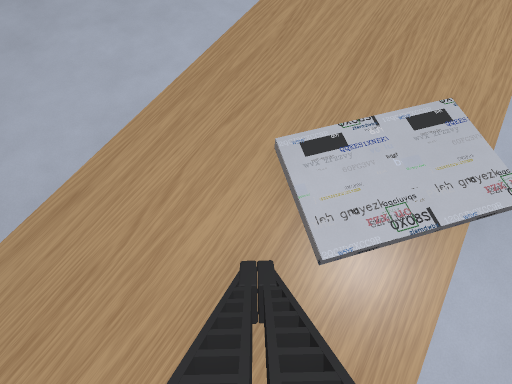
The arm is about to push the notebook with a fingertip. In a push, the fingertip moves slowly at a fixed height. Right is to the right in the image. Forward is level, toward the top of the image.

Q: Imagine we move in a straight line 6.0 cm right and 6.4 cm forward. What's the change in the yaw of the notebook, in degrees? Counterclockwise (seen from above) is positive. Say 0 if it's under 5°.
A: -9

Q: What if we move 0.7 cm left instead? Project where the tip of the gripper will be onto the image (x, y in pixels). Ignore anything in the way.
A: [244, 277]
